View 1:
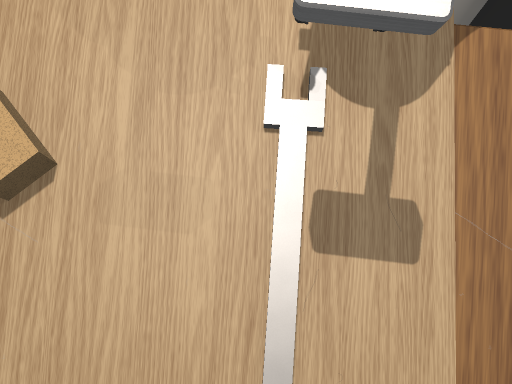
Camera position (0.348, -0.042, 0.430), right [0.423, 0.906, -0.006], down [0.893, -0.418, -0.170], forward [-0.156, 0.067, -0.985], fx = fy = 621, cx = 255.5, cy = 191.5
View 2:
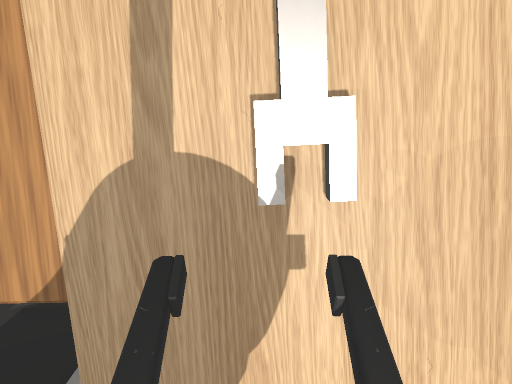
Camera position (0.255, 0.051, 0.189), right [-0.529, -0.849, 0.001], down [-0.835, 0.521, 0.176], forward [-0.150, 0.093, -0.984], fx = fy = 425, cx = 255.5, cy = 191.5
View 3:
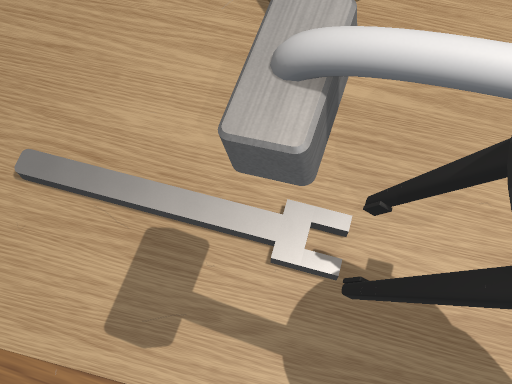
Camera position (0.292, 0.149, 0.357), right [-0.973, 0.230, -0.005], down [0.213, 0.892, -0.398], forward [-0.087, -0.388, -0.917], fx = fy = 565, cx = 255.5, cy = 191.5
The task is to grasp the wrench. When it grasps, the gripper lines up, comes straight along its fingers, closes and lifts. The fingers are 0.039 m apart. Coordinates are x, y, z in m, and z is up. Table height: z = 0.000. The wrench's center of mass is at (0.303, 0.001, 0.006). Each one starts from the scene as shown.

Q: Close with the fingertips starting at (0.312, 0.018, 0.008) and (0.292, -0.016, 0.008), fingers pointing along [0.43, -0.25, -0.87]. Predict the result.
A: It's held firmly, and lifts cleanly.

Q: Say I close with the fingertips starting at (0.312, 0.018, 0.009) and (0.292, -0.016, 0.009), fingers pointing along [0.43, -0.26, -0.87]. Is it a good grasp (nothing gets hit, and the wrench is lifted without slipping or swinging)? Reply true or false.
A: true

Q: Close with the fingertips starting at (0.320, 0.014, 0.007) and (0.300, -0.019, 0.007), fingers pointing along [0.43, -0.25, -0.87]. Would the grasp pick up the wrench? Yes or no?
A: Yes

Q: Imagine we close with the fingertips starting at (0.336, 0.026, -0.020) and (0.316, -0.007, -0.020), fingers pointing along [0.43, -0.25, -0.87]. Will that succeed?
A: No.

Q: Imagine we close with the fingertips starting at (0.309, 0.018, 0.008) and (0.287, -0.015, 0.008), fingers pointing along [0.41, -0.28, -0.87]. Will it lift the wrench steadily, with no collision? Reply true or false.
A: true

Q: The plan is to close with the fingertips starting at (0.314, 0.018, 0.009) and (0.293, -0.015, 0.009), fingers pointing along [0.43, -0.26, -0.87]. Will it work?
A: Yes.

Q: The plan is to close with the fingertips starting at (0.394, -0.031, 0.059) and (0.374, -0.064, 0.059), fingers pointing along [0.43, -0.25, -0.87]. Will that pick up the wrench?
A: No

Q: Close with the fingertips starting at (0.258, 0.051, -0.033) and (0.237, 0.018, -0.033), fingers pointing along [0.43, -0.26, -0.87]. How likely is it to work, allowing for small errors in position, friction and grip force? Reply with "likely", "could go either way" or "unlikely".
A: unlikely
